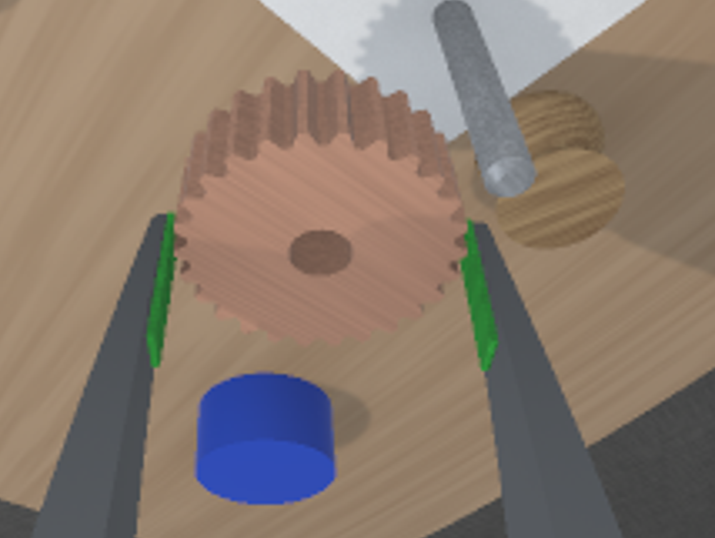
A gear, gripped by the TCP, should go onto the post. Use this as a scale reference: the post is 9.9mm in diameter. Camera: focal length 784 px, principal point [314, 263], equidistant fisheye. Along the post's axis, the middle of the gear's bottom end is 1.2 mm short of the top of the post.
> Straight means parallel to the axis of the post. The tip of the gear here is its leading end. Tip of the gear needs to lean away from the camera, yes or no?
No

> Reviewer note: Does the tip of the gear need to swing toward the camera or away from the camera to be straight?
The tip needs to swing 2° toward the camera.

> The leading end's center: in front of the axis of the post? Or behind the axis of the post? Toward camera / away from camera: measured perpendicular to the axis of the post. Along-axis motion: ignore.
in front

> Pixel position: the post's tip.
[512, 184]

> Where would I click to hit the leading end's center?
[318, 184]

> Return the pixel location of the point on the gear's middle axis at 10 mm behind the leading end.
[320, 223]

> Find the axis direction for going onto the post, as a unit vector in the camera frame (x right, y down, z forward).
[-0.04, -0.73, 0.68]

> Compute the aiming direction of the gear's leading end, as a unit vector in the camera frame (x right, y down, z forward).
[-0.01, -0.71, 0.71]

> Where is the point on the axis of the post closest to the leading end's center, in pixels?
[513, 188]

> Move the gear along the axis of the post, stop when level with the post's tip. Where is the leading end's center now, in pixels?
[318, 180]

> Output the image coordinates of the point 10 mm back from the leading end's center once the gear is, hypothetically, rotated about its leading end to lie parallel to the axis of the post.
[321, 224]
